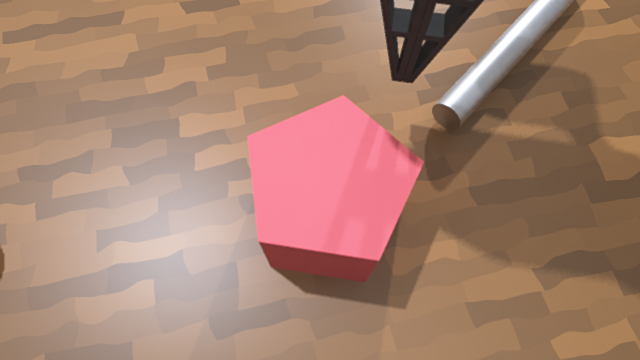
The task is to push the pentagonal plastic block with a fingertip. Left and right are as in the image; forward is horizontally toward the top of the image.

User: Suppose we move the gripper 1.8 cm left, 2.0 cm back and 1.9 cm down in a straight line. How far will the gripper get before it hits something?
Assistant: About 2.5 cm
